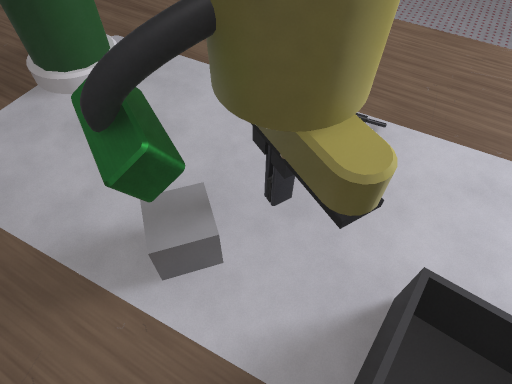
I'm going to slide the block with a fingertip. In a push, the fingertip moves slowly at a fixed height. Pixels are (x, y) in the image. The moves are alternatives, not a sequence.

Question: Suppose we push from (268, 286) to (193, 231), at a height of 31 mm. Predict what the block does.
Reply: It slides, and turns counterclockwise by about 15° (seen from above).

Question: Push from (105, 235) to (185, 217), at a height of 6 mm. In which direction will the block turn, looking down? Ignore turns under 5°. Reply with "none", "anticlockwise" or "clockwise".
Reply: clockwise
